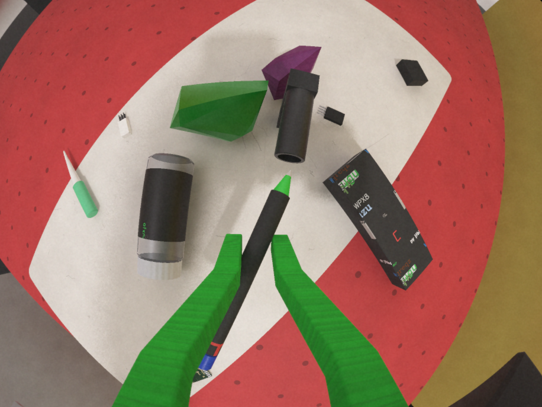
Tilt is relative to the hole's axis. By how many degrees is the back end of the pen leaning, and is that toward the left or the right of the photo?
12.2°, toward the left.
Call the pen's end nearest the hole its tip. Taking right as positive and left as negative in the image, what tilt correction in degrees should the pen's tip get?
-12.2°
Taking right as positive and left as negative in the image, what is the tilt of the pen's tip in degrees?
12.2°
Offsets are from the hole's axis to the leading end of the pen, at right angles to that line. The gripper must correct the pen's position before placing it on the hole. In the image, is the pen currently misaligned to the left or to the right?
To the right
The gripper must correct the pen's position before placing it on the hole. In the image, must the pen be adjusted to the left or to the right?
To the left
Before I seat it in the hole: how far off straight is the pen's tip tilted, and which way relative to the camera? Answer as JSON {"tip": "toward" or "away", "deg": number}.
{"tip": "away", "deg": 6.2}
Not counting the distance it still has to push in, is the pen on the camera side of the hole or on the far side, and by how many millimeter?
On the camera side, 8 mm.
